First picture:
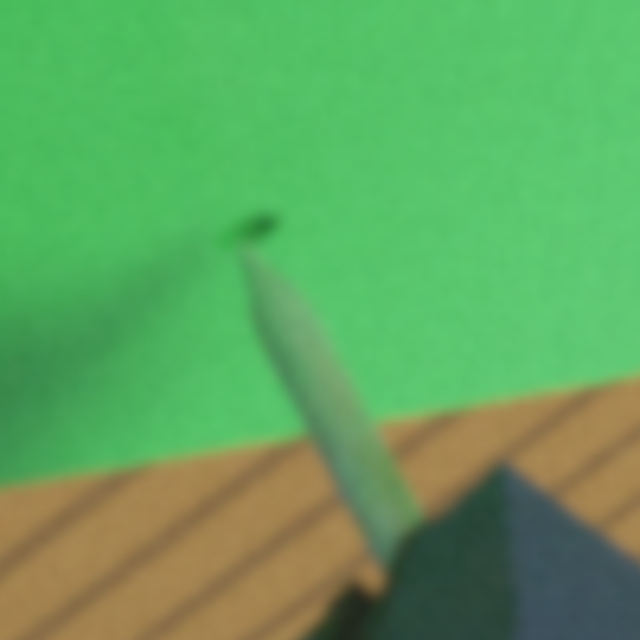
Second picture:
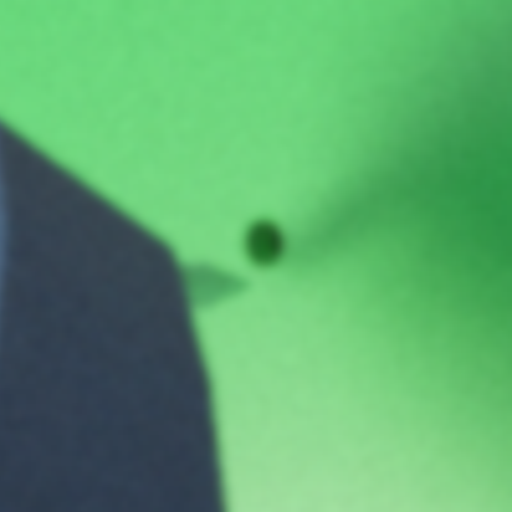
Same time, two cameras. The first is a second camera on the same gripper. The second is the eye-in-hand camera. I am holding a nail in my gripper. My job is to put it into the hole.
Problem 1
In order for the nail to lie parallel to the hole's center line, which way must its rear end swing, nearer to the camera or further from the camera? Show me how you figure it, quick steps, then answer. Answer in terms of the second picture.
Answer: If it were straight, the nail would be seen about 35° from end-on
It's seen about 40° from end-on
Its rear end leans 40 - 35 = 5° further from the camera, so its tip points nearer to the camera
Answer: Nearer
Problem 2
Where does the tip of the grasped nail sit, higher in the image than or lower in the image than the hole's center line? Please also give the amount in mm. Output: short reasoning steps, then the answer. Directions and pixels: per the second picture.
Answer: Tip at [250, 285], hole at [263, 243]
Gap along the axis ≈ 1.4 mm
Pushed straight in, it lands at [263, 283]
Its miss has a component of 40.0 px toward the bottom of the picture
Scale that way ≈ 17.31 px/mm
Offset = 40.0 / 17.31 = 2.3 mm
Answer: Lower, 2.3 mm
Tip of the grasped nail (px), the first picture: [241, 242]
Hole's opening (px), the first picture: [247, 232]
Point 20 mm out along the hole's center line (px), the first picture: [403, 633]
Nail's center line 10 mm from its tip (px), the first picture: [343, 433]
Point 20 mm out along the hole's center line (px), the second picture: [48, 266]
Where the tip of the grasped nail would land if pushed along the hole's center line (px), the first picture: [231, 216]
